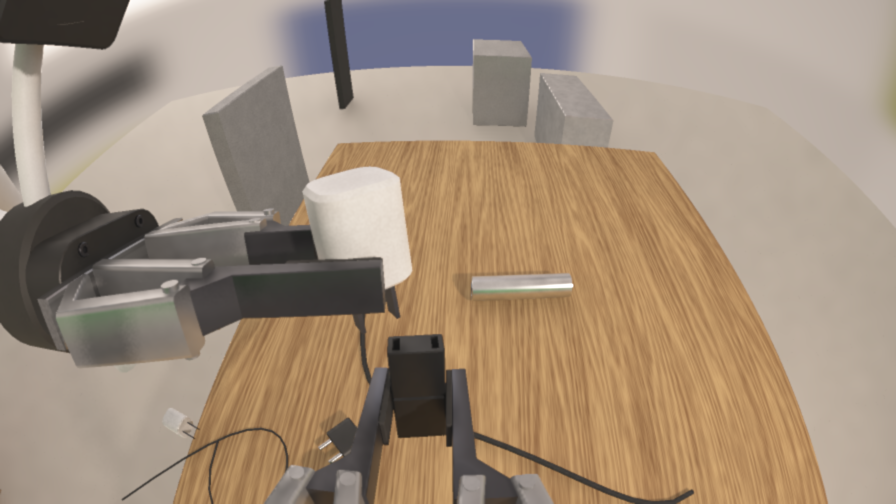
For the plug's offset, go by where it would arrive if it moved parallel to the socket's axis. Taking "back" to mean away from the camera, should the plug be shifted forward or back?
forward
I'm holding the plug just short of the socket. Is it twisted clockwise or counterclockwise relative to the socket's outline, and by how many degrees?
Counterclockwise, 29 degrees.
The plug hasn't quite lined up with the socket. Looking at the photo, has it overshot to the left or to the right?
It has overshot to the left.
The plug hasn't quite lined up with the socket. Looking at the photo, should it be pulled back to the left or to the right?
It should be pulled back to the right.
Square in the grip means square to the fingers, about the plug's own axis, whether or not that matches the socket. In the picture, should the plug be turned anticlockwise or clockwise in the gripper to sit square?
clockwise
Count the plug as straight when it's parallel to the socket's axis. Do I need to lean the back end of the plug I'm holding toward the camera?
No.
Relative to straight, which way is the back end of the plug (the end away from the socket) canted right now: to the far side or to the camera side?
Camera side
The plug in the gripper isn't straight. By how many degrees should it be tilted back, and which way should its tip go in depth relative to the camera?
7°, tip toward the camera
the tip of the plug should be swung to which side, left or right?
left
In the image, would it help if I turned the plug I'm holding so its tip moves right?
No
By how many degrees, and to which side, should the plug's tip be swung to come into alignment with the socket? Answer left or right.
5 degrees, left
